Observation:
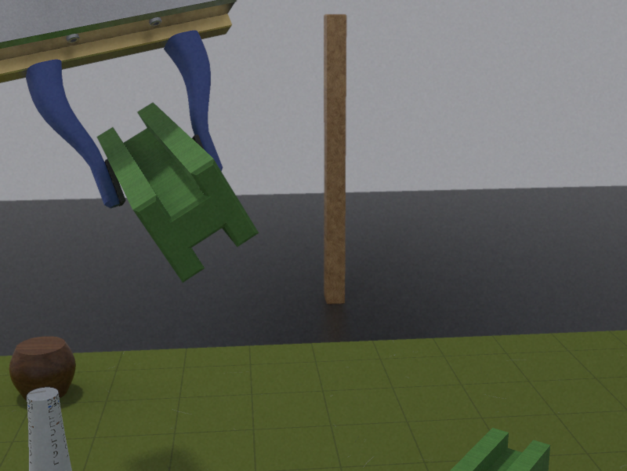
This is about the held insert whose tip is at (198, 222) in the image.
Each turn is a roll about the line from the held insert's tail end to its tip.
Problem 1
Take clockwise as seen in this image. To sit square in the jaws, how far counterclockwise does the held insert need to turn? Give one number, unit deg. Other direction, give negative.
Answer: -20
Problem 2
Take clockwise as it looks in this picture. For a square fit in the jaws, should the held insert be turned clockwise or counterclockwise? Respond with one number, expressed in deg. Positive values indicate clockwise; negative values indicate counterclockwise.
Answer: 20
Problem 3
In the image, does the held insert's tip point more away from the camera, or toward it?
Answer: Toward
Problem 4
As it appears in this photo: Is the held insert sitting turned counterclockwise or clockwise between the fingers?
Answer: Counterclockwise
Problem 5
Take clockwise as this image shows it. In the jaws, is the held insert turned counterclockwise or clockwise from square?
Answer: Counterclockwise
